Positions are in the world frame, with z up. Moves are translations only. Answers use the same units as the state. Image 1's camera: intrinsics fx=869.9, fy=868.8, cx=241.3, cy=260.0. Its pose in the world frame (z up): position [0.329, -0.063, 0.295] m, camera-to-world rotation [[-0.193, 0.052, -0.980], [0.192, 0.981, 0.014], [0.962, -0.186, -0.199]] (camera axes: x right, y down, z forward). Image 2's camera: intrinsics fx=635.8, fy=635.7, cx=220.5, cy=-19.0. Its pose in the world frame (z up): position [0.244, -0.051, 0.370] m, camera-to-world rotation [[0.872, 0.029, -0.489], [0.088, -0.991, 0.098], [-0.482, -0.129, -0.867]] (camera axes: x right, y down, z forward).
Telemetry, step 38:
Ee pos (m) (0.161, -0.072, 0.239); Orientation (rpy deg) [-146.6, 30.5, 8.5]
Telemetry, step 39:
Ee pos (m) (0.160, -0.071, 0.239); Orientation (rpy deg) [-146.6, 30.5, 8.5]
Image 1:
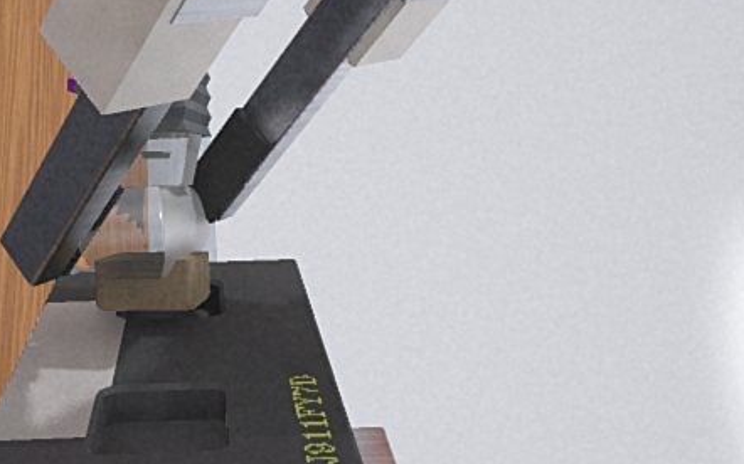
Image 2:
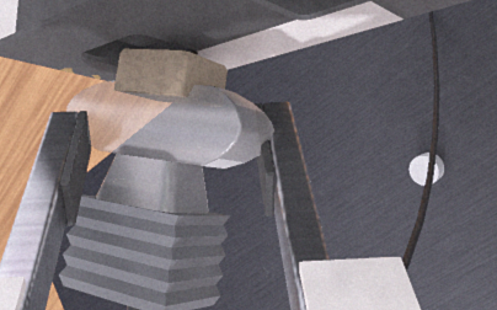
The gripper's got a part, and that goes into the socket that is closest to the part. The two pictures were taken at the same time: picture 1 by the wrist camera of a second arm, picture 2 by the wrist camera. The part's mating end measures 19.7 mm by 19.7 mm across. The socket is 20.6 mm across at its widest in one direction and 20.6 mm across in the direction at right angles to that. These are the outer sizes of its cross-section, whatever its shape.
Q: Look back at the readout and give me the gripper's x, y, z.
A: (0.160, -0.071, 0.239)
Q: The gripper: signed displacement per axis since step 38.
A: (-0.001, 0.001, 0.000)
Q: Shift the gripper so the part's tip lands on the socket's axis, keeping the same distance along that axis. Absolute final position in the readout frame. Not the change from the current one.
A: (0.151, -0.073, 0.240)
